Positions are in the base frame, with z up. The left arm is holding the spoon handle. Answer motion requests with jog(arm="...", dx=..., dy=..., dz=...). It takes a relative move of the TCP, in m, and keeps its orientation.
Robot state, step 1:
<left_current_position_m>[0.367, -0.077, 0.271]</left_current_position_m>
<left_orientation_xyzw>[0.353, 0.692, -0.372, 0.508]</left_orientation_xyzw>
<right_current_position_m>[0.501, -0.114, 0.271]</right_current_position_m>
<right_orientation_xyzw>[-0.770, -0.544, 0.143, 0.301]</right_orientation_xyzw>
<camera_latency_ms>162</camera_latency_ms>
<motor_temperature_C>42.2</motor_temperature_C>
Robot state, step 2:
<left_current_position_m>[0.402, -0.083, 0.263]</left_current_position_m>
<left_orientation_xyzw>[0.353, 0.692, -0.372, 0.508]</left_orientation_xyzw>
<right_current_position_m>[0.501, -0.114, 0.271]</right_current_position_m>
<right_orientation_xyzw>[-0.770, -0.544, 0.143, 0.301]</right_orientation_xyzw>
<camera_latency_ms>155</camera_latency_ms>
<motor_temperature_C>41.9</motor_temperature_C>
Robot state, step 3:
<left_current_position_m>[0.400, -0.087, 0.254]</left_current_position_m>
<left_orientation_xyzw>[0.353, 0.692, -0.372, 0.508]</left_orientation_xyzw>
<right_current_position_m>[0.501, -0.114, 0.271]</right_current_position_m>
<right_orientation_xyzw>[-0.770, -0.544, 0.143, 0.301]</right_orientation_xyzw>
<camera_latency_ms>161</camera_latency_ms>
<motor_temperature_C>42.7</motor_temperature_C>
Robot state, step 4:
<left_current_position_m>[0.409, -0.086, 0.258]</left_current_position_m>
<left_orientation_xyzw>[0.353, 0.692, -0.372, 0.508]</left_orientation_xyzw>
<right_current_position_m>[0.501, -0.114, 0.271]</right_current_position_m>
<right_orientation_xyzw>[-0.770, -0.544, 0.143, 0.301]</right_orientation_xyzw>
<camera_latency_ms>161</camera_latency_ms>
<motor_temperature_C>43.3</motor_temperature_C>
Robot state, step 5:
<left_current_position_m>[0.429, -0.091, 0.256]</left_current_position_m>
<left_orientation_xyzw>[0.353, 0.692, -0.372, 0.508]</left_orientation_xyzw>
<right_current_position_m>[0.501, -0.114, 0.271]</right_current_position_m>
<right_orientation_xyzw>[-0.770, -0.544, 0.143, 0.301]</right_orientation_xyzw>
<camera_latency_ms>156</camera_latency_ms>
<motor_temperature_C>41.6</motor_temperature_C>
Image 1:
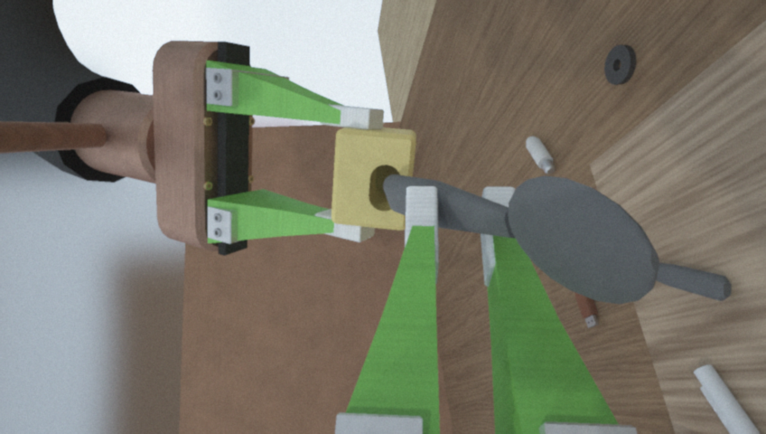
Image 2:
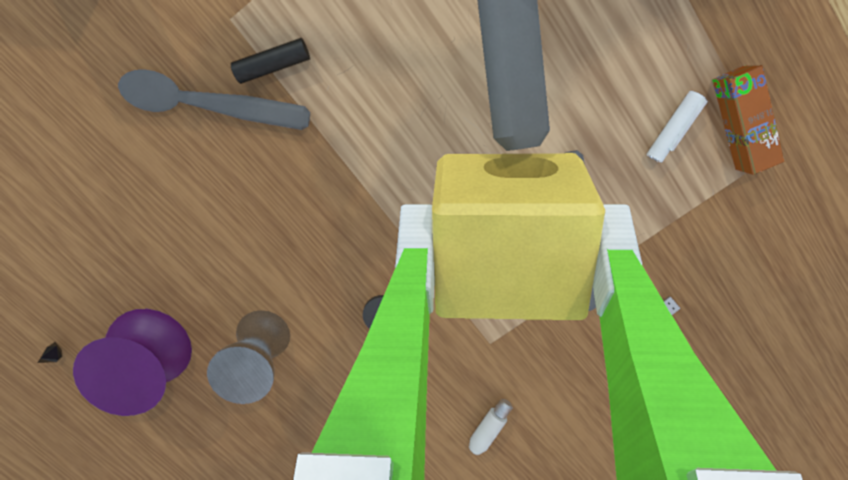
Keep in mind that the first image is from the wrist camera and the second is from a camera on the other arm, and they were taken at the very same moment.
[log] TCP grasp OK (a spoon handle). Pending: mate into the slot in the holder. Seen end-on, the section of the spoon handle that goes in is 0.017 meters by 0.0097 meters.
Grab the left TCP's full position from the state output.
[0.429, -0.091, 0.256]

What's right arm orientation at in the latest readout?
[-0.770, -0.544, 0.143, 0.301]

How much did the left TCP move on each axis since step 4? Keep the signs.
[0.020, -0.005, -0.002]
